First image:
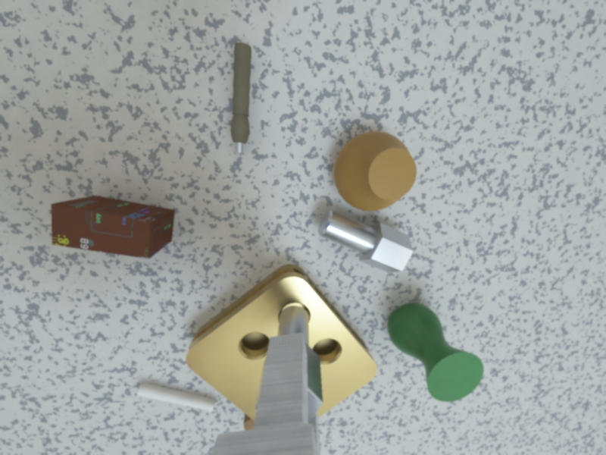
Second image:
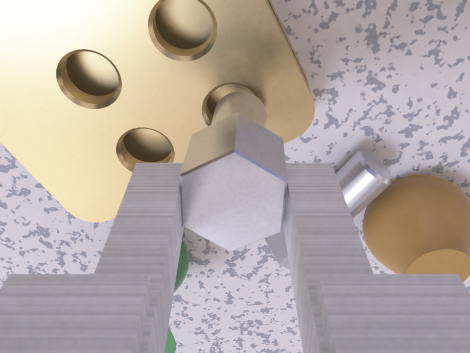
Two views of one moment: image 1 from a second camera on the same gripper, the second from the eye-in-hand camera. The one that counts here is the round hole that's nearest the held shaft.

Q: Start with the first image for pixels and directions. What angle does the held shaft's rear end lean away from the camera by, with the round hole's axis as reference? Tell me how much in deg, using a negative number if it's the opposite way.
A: 2.9

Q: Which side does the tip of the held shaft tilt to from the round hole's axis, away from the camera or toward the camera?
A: toward

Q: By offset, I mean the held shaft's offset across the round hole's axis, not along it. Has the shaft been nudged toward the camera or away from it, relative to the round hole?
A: Toward it

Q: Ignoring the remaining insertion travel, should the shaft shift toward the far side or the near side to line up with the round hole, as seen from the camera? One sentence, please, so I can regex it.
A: It should shift toward the far side.

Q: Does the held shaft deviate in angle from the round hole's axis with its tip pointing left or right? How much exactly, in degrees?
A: right, 7.8 deg

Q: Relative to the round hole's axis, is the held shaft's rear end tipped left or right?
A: left
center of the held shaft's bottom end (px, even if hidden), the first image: (294, 316)
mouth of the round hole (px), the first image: (294, 317)
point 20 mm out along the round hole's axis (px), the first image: (297, 340)
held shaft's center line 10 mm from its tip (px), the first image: (293, 328)
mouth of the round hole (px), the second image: (232, 111)
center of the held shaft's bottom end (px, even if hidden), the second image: (240, 115)
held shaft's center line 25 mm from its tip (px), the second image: (237, 149)
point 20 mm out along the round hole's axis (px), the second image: (232, 145)
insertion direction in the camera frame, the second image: [0.00, -0.60, 0.80]
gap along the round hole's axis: 3 mm
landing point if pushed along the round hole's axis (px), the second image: (240, 111)
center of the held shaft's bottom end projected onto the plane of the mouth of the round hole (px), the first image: (294, 313)

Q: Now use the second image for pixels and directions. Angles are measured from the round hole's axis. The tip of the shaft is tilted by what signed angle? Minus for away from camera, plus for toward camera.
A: -7.9°

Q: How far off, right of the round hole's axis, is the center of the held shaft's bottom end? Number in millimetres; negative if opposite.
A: 2
